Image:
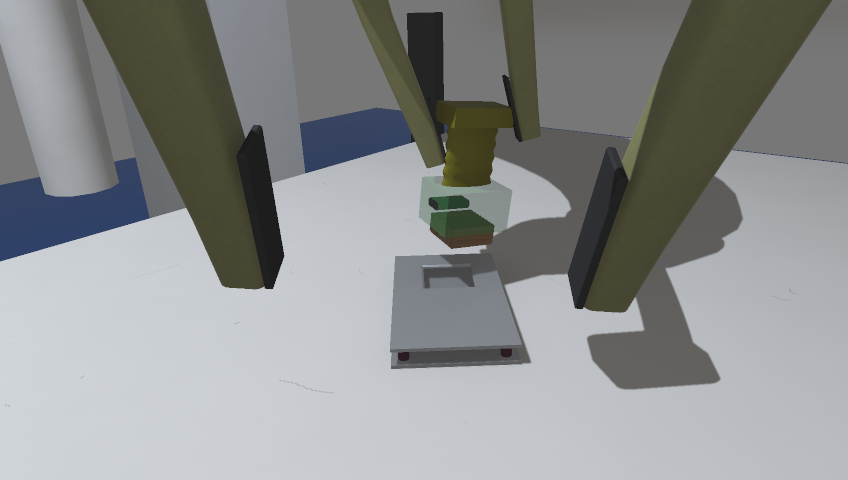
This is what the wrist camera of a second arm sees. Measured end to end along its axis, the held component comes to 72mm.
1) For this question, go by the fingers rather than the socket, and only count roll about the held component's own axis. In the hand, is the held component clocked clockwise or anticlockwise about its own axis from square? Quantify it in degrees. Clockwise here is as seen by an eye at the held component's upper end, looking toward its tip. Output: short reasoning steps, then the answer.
Across its tip, its midline runs from (440, 240) to (478, 236)
Square in the fingers, that would run from (438, 236) to (481, 239)
So it's rolled about 24° anticlockwise
=> 24° anticlockwise
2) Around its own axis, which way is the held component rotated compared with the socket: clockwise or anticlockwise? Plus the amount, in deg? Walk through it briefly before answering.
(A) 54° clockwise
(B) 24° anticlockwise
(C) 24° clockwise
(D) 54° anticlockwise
Across its tip, its midline runs from (440, 240) to (478, 236)
Matched to the socket, that would run from (438, 236) to (481, 239)
So it's rolled about 24° anticlockwise
=> B
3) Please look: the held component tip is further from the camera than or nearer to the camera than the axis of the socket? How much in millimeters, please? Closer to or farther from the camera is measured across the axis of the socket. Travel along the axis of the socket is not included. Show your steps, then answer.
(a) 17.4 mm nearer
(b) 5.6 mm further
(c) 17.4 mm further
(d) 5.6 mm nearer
Tip at (460, 238), socket at (448, 275)
Gap along the axis ≈ 14.2 mm
Pushed straight in, it lands at (460, 261)
Its miss has a component of 13.9 px further from the camera
Scale that way ≈ 0.8 px/mm
Offset = 13.9 / 0.8 = 17.4 mm
=> c
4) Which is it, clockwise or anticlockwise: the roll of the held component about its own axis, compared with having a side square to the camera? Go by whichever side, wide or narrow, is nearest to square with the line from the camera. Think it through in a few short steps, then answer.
Across its tip, its midline runs from (440, 240) to (478, 236)
Square to the camera, that would run from (438, 235) to (481, 240)
So it's rolled about 32° anticlockwise
=> Anticlockwise
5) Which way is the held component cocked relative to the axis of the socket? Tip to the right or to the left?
Left
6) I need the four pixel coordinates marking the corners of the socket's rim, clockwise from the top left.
(423, 265), (470, 264), (475, 286), (424, 287)
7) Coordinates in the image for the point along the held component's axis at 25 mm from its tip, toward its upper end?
(465, 194)
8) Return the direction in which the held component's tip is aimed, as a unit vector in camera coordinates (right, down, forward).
[-0.08, 0.92, 0.38]
